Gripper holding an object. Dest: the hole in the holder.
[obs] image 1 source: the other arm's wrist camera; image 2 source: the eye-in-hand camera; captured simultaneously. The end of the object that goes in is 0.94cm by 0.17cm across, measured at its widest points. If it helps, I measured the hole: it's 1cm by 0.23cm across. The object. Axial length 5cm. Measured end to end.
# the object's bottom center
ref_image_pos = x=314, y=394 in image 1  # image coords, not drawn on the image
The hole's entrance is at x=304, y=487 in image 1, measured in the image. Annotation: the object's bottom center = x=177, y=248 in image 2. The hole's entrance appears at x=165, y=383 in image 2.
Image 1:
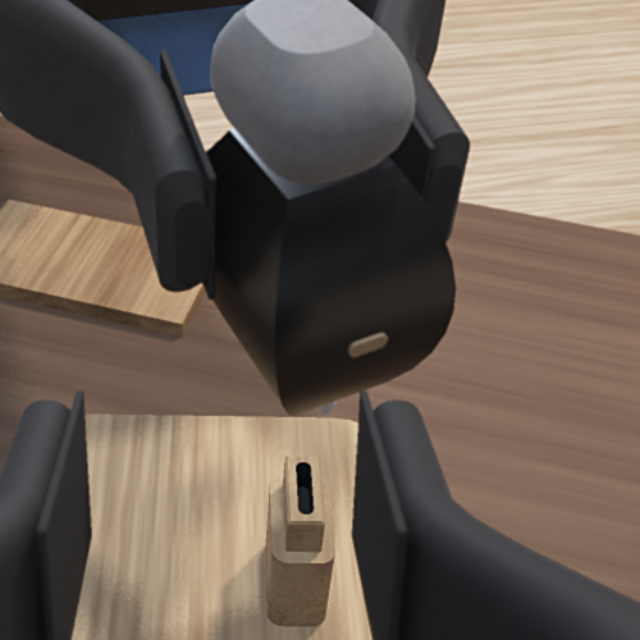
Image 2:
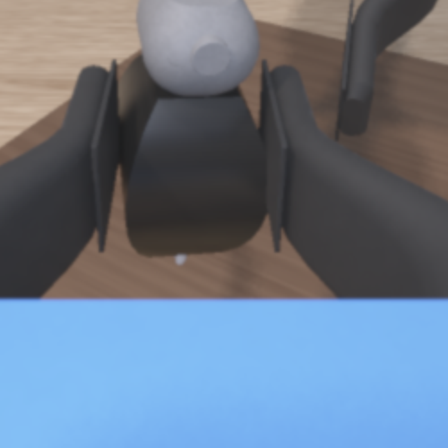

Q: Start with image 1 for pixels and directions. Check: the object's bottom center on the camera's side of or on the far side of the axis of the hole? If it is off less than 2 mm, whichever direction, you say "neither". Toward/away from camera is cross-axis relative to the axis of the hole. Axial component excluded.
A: Camera's side
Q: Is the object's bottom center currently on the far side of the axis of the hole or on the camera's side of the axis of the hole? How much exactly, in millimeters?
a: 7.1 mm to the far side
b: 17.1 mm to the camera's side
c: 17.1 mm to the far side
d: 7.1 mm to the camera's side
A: d
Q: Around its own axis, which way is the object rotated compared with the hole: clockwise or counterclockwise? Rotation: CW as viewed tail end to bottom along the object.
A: Counterclockwise
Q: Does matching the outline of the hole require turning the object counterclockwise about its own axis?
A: No
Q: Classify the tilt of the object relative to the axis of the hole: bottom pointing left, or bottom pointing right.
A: Right
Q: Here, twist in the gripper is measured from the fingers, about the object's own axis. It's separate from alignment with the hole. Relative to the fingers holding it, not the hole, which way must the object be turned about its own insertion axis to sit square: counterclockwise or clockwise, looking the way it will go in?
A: Clockwise
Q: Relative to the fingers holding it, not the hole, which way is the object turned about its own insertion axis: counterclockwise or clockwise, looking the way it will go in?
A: Counterclockwise
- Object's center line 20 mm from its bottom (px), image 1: x=312, y=270
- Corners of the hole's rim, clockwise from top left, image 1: x=295, y=462, x=311, y=462, x=314, y=514, x=298, y=514
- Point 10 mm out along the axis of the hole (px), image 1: x=309, y=442
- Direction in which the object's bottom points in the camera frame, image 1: [0.07, 0.72, 0.69]
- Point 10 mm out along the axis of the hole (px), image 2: x=163, y=346
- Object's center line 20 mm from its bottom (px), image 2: x=184, y=157
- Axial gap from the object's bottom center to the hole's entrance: 26.9 mm
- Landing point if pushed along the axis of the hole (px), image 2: x=180, y=352
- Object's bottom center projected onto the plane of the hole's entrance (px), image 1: x=300, y=526
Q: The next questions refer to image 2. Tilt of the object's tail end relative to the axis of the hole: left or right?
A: Right
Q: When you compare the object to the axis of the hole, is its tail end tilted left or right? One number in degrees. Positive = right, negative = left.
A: 5
